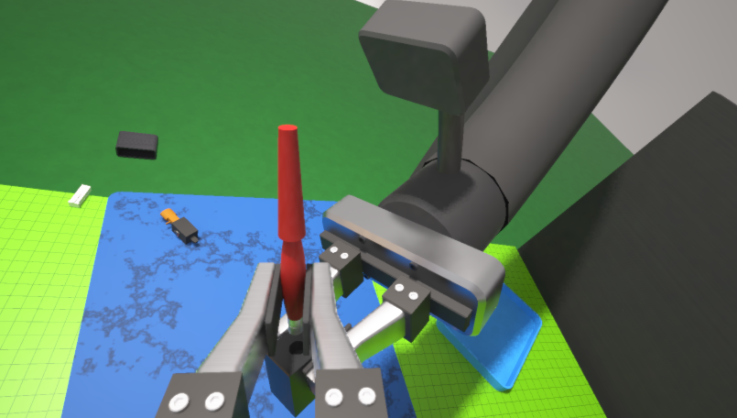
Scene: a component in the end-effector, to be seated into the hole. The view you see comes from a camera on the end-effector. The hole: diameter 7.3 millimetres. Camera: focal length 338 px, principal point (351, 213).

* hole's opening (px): (297, 347)
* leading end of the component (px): (295, 329)
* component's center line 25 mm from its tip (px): (294, 285)
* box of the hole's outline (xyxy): [288, 340, 305, 355]
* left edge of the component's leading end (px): (288, 330)
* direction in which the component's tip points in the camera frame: [-0.06, 0.86, 0.51]
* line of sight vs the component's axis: 41°
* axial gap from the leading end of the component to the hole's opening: 8.1 mm
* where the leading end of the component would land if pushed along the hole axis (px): (297, 342)
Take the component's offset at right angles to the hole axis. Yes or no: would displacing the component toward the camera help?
Yes
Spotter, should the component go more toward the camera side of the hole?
Yes
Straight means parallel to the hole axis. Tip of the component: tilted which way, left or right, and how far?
3° to the left
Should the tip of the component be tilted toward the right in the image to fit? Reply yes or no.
yes
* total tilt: 3°
